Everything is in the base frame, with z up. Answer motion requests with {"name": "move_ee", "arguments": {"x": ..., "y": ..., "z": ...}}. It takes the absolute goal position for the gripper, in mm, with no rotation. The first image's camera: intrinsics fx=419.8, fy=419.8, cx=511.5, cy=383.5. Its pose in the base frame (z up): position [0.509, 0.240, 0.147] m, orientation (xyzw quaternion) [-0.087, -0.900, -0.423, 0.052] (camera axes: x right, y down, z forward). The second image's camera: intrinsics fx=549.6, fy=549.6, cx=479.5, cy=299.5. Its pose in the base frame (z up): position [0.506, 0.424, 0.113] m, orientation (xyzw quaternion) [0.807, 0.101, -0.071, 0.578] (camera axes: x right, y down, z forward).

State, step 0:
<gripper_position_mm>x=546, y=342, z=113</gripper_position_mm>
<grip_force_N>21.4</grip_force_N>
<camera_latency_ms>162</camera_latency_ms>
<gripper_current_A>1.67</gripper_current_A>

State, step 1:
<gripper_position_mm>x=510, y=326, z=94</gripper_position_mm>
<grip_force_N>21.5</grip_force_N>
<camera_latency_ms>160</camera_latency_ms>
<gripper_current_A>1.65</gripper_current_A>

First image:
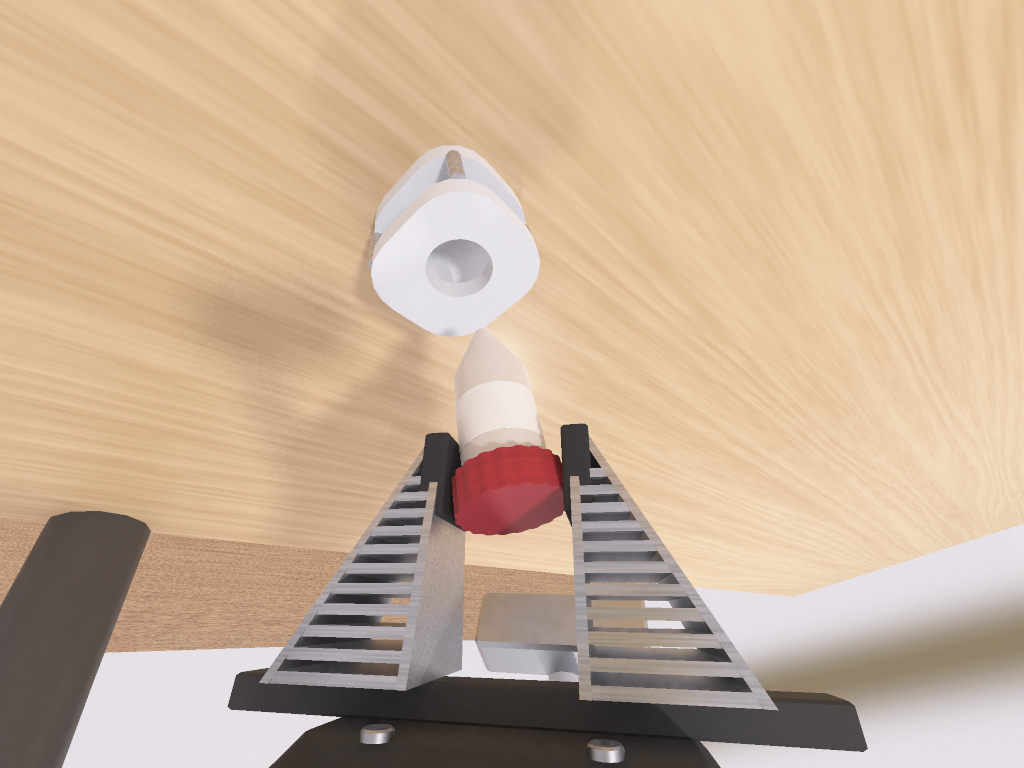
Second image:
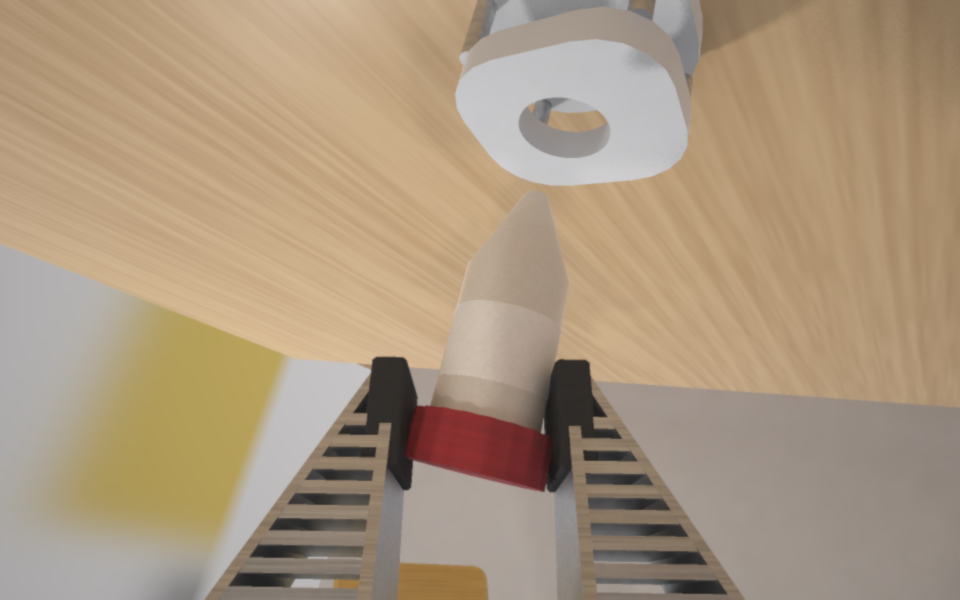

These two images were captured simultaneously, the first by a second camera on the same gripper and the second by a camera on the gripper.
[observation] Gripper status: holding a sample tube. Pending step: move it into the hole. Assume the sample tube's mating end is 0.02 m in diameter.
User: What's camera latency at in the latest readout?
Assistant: 160 ms
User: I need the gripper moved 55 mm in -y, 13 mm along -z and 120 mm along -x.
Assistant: {"name": "move_ee", "arguments": {"x": 390, "y": 271, "z": 81}}
